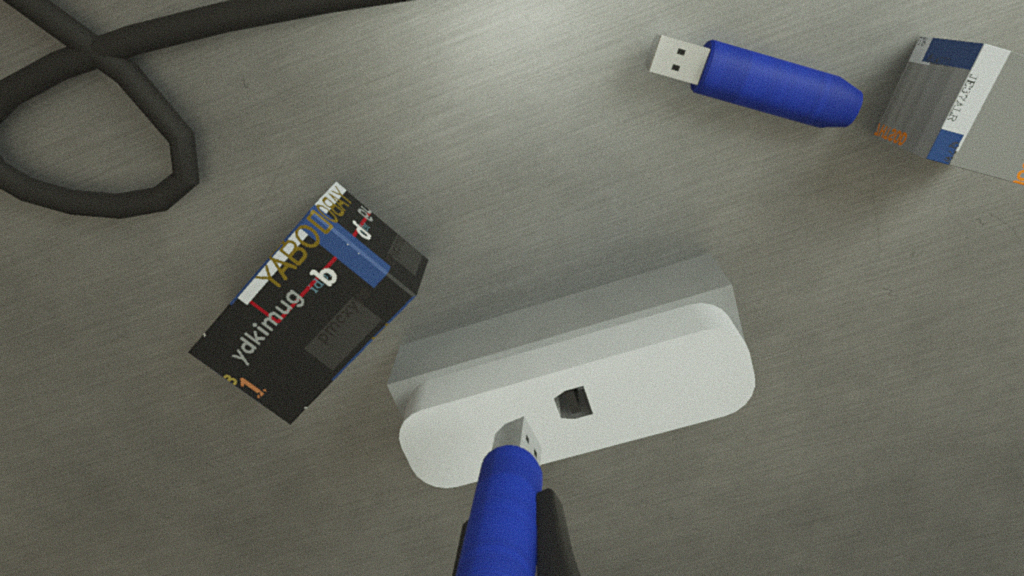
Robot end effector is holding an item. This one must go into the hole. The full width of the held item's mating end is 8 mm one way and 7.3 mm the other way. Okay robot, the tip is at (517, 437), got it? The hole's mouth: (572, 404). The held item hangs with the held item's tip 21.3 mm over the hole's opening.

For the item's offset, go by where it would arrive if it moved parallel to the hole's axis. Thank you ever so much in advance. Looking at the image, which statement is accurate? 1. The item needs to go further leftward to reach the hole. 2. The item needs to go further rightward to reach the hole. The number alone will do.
2
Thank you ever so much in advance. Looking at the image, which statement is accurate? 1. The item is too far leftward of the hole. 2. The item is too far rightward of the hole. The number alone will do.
1
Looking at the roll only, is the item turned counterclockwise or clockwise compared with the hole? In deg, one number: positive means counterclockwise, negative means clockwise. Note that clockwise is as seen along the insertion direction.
9
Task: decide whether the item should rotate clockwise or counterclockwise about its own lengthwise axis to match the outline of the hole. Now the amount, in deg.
Clockwise, 9°
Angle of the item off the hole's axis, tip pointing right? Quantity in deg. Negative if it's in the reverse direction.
4
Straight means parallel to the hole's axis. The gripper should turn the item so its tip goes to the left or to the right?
So the tip goes to the left.
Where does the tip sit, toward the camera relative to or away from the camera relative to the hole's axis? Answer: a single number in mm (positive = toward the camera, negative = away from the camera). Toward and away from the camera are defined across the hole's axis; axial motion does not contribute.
6.9
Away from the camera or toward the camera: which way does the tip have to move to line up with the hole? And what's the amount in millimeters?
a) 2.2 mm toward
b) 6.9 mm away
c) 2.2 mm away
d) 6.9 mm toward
b
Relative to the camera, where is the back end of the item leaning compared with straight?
Toward the camera
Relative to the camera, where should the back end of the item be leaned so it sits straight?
Away from the camera
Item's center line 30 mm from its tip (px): (502, 535)
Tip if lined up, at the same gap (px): (580, 461)
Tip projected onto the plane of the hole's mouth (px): (517, 382)
